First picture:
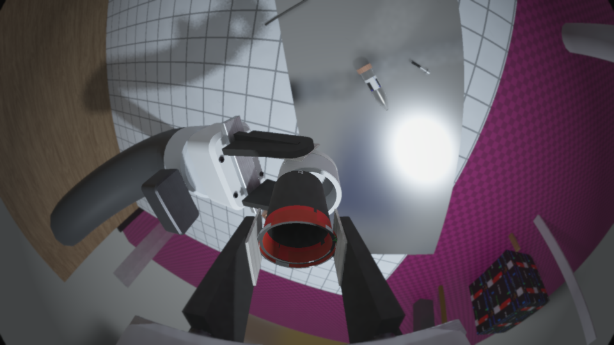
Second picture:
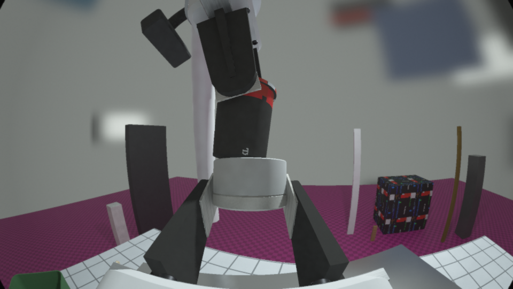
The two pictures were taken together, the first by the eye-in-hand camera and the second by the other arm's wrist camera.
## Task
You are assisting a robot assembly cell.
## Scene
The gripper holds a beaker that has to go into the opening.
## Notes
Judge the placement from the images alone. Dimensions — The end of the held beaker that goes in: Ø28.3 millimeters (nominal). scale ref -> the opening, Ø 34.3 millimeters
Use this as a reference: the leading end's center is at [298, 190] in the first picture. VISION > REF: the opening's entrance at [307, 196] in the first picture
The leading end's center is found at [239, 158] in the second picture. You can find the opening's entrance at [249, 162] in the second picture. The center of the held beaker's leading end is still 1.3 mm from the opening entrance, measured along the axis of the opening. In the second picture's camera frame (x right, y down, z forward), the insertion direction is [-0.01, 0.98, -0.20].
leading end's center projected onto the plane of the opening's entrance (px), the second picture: [239, 160]
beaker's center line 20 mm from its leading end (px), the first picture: [297, 216]
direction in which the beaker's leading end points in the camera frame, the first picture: [-0.02, -0.57, 0.82]
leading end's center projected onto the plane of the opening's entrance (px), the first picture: [298, 189]
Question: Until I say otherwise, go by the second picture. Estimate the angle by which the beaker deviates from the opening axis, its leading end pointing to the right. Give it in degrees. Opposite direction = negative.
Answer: -4.3
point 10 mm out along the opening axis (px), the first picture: [307, 207]
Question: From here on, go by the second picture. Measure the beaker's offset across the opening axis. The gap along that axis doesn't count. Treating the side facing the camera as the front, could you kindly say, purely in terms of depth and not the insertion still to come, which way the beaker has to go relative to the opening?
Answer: Toward the back
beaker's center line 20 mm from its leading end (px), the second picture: [242, 123]
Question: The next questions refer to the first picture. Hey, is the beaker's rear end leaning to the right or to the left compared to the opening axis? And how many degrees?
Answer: right, 2.5°
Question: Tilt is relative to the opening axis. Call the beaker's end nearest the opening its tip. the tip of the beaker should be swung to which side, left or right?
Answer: right
